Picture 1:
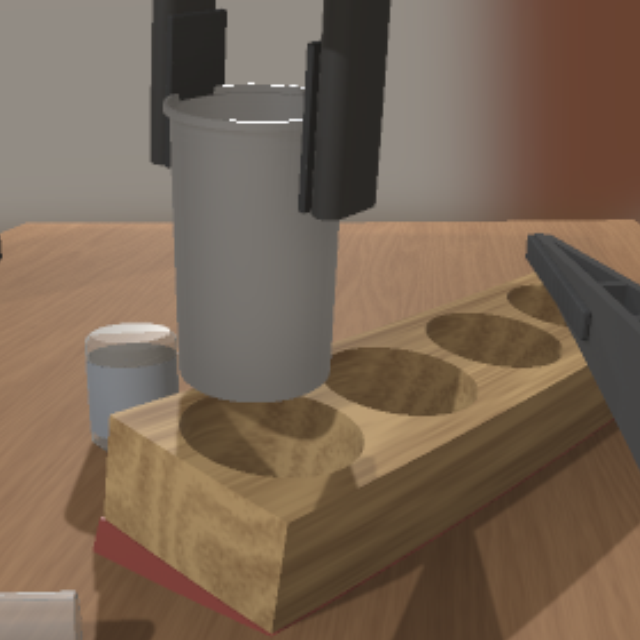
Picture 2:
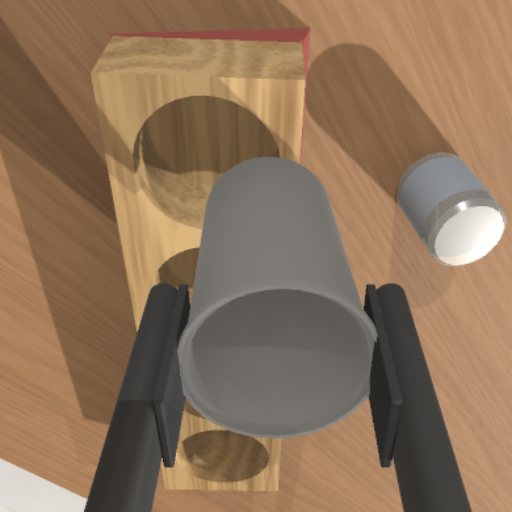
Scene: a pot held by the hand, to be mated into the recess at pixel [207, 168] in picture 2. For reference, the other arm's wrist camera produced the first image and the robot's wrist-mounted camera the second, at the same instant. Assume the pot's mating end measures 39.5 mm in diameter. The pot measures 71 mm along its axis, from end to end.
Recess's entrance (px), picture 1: (272, 430)
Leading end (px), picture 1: (254, 367)
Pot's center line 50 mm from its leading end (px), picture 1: (256, 184)
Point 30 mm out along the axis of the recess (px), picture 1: (286, 318)
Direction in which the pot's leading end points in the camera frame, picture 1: [-0.01, 0.96, 0.28]
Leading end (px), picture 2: (268, 216)
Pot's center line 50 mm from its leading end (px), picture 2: (275, 312)
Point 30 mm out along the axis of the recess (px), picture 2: (198, 223)
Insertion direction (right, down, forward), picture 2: [0.00, -0.68, 0.73]
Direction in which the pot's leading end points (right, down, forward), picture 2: [-0.05, -0.61, 0.79]
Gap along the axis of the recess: 7 mm
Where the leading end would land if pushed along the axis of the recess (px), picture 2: (268, 204)
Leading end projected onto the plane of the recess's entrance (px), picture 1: (252, 390)

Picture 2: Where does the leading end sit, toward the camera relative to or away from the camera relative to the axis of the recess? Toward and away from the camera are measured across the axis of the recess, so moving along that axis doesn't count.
Away

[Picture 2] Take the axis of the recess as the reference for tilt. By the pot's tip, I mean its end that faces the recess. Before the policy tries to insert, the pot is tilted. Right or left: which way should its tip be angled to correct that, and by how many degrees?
Right, 2 degrees

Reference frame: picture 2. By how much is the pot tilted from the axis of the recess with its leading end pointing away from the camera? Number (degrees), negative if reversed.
6

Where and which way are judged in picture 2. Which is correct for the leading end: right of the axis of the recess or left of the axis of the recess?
Right

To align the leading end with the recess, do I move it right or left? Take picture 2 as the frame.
Left

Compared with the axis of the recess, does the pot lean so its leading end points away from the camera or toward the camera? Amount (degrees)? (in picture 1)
Away, 3 deg
